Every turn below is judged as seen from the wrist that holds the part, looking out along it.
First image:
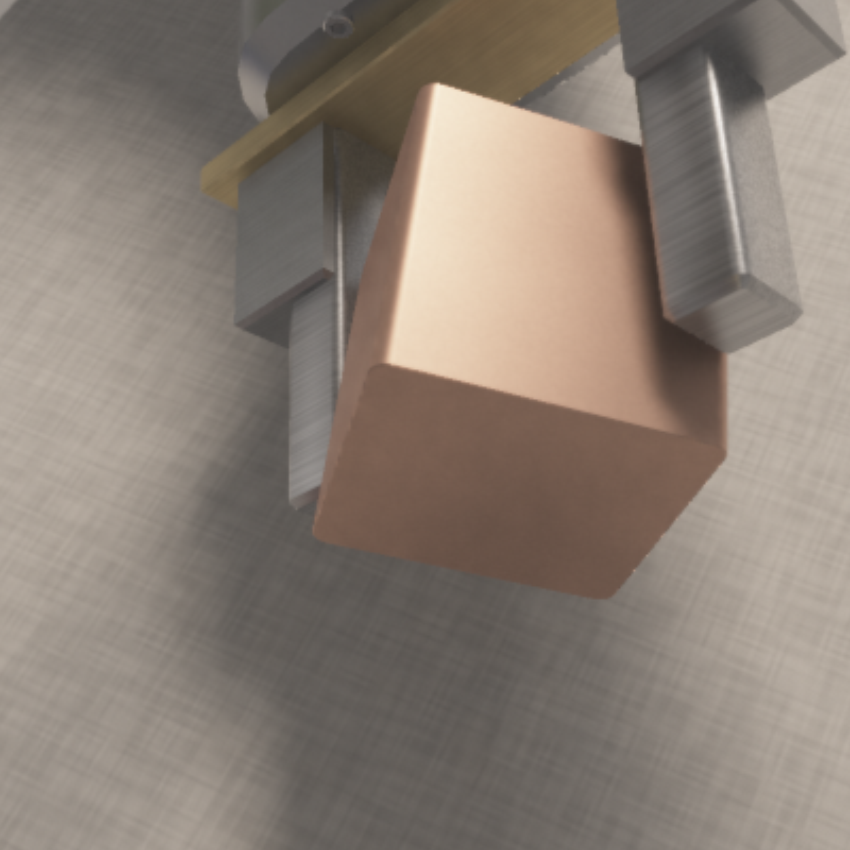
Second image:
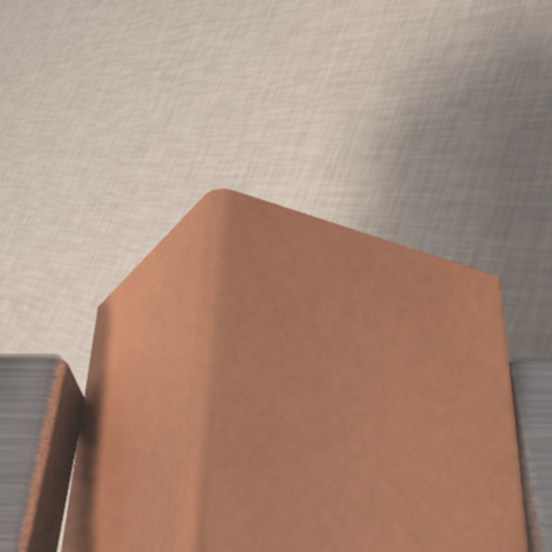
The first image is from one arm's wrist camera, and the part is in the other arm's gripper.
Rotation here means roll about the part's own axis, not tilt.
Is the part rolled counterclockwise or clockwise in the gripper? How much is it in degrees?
Clockwise, 30.2°
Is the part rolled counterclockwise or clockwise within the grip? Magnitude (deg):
Clockwise, 30.2°
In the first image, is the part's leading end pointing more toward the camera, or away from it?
Toward
